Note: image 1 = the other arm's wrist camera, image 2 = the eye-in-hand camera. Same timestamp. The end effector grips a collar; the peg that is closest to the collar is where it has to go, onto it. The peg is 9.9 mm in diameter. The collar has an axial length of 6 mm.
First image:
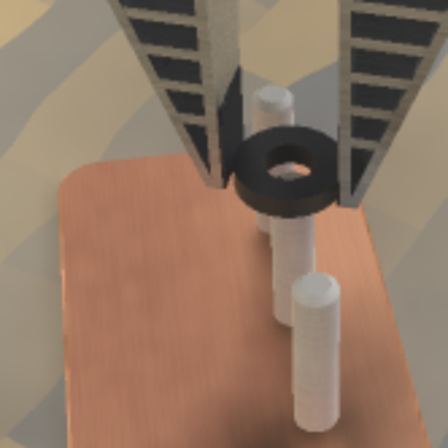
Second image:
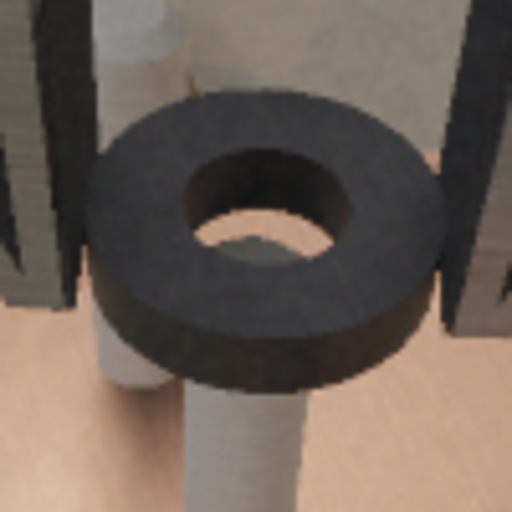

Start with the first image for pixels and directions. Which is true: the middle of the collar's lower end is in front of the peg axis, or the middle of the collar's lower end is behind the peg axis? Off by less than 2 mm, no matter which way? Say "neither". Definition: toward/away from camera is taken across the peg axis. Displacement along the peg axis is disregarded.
neither
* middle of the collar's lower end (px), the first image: (289, 180)
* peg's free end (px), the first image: (292, 181)
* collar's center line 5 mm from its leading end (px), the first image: (289, 163)
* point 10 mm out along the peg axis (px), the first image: (291, 147)
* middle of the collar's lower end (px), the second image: (262, 265)
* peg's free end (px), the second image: (253, 267)
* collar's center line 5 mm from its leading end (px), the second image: (265, 211)
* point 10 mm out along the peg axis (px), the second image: (260, 154)
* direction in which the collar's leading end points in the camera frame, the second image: [-0.03, 0.56, 0.83]
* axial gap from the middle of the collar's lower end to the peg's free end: 0.2 mm
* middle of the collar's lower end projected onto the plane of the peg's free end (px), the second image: (262, 266)
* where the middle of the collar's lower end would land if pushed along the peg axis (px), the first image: (289, 181)
